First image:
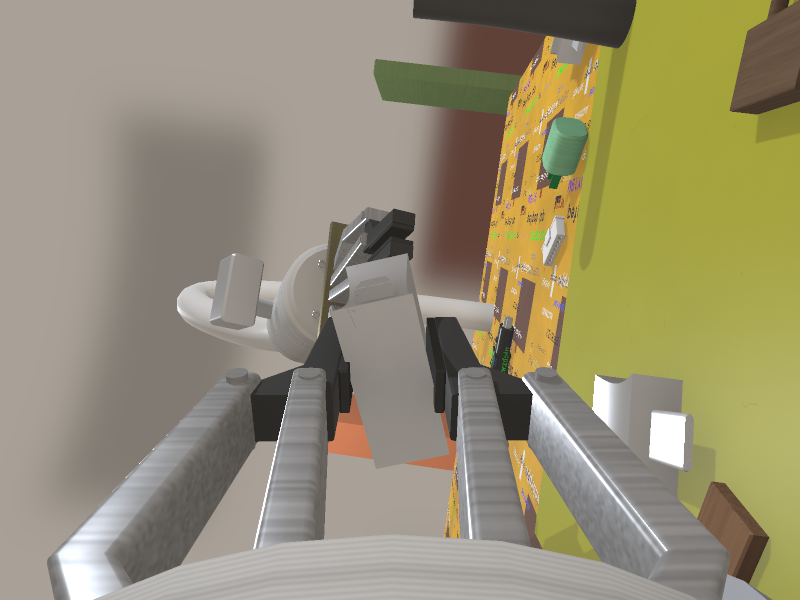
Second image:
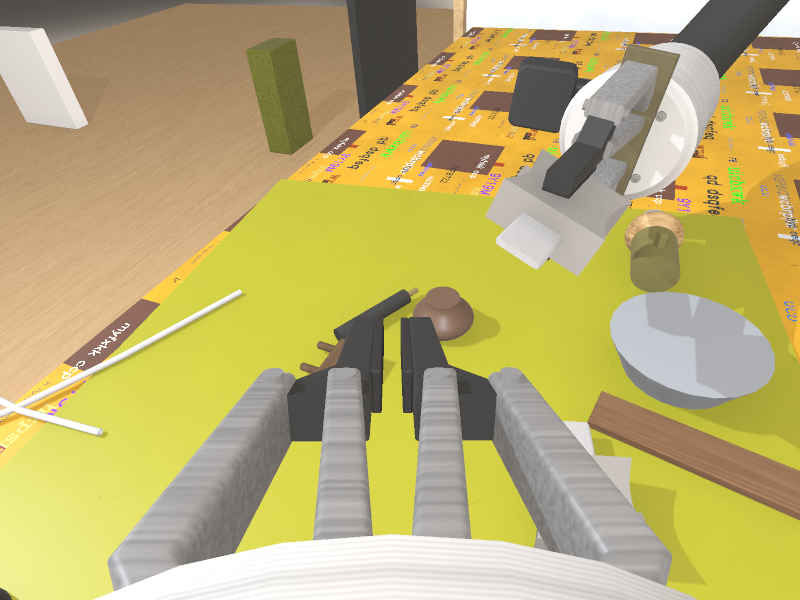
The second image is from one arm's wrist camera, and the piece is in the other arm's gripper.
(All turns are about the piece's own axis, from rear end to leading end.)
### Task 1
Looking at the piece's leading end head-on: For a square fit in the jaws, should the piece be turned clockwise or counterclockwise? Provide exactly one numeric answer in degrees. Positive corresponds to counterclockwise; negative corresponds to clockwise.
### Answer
+13
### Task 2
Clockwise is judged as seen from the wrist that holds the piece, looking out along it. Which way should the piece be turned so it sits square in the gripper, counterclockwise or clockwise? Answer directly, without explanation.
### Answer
Clockwise
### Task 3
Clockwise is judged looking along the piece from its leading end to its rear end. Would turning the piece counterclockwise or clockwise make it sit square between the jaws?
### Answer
Counterclockwise
